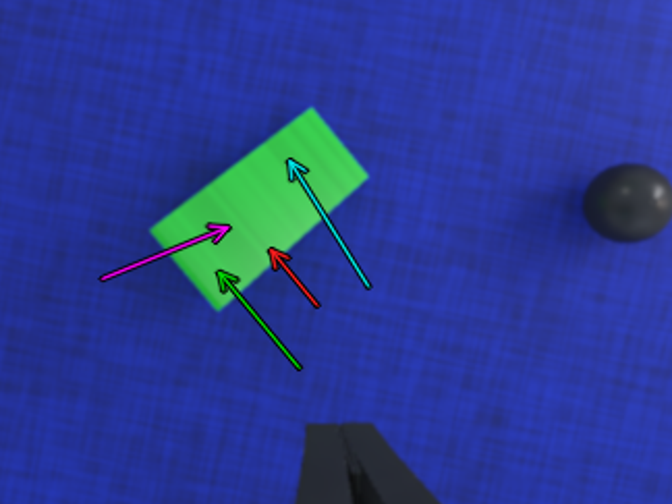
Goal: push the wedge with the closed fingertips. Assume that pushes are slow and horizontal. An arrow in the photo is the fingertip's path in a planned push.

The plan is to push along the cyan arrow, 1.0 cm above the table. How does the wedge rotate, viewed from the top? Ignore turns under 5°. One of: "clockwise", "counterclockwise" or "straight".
counterclockwise
